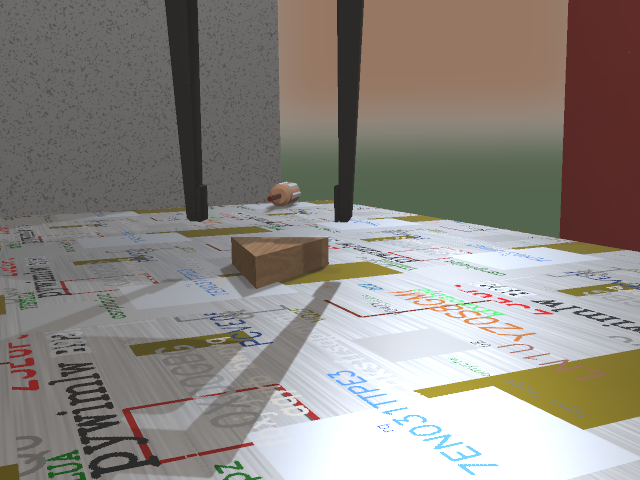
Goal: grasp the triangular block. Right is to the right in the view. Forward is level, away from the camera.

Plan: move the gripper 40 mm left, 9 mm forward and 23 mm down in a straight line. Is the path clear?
No
